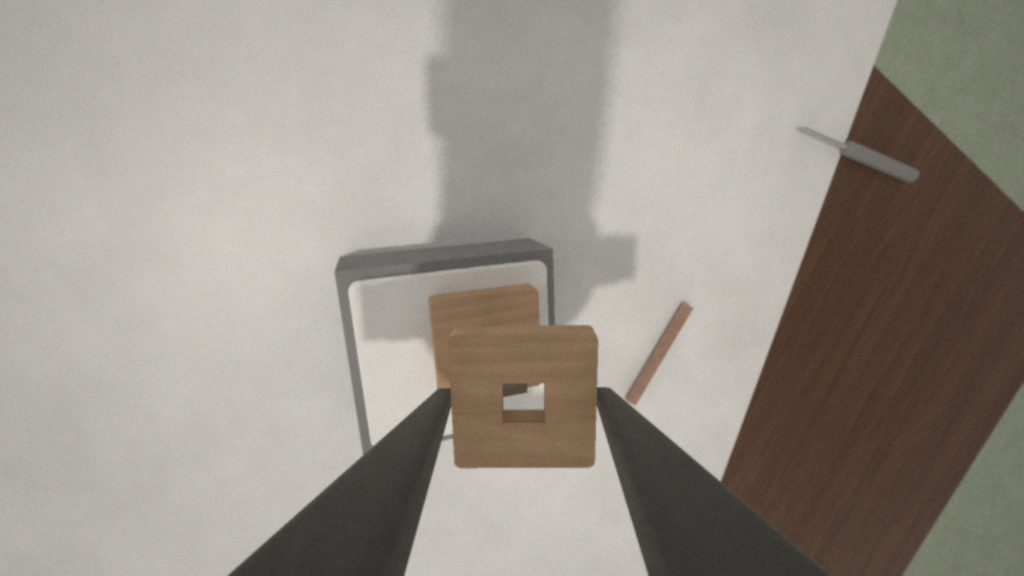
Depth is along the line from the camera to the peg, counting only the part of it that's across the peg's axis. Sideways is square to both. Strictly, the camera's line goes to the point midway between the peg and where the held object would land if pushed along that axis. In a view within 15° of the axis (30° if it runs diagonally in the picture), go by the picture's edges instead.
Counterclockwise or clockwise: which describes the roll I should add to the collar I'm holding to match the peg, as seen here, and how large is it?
Counterclockwise, 2°.

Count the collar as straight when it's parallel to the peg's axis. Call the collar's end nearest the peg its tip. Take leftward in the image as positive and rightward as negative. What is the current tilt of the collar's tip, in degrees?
-14°

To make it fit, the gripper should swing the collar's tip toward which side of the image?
Left

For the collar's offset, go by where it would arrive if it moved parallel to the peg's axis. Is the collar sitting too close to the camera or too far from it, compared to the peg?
Too close

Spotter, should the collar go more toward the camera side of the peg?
No

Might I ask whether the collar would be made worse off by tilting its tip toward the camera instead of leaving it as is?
No

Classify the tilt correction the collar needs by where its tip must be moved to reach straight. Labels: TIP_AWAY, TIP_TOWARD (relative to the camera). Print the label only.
TIP_TOWARD

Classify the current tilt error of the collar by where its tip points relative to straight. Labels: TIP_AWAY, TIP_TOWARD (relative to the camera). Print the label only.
TIP_AWAY

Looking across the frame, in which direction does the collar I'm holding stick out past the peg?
To the right.

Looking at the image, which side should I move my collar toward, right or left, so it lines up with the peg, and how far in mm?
Left, 1.0 mm
